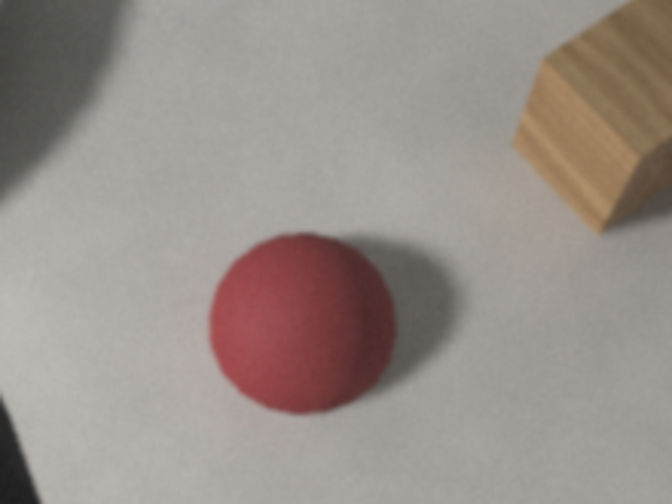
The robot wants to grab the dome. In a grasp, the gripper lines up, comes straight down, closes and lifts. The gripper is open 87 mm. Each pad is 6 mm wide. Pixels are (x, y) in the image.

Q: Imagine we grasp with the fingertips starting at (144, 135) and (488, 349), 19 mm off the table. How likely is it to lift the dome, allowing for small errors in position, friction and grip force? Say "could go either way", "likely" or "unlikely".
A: unlikely
